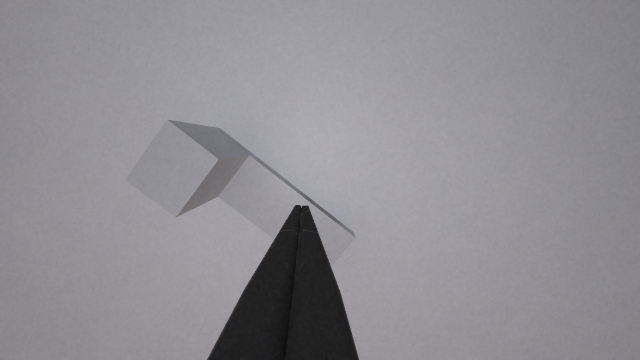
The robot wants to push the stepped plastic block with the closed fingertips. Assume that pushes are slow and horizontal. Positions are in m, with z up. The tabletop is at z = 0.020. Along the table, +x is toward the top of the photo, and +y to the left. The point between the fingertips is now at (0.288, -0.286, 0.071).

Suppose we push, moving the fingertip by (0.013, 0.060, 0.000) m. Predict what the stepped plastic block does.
It slides along with almost no turn.

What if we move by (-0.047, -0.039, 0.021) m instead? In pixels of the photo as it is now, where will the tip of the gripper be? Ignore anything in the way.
(383, 328)

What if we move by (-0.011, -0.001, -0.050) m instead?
(308, 212)

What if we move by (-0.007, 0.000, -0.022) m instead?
(305, 217)

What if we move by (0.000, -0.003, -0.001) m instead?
(308, 215)
